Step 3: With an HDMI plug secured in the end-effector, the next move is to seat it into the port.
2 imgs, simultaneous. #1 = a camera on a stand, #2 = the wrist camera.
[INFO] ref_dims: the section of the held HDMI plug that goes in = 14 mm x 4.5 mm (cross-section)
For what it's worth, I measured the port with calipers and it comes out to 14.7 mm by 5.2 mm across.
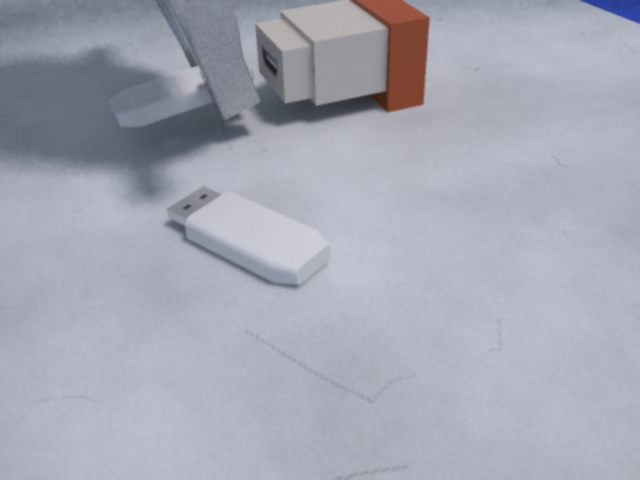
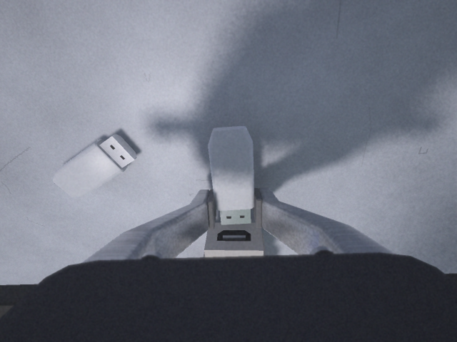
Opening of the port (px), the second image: (234, 235)
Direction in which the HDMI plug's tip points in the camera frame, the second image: [0.07, 0.91, 0.41]
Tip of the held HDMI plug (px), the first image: (247, 69)
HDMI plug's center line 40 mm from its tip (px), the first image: (131, 108)
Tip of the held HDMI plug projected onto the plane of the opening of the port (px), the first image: (269, 65)
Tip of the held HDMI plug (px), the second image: (235, 221)
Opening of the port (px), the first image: (269, 62)
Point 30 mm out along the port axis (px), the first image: (181, 78)
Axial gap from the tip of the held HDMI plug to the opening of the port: 7.8 mm
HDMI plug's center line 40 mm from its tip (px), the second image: (230, 141)
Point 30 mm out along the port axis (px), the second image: (232, 185)

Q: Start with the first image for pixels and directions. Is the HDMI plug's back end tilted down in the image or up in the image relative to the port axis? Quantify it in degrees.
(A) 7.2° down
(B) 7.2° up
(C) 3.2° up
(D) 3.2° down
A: A

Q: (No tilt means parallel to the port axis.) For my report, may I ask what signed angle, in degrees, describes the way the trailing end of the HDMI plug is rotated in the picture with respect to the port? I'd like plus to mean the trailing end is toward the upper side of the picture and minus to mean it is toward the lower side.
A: -7.2°
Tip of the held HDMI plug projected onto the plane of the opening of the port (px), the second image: (236, 233)
